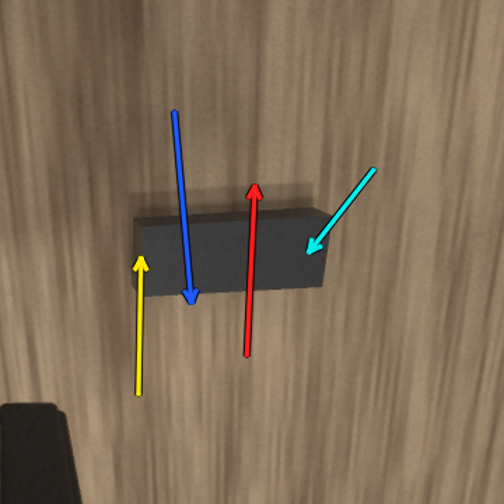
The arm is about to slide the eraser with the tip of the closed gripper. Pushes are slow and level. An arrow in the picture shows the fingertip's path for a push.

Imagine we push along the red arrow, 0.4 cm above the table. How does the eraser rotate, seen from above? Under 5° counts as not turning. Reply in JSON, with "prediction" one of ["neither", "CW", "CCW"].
{"prediction": "CCW"}
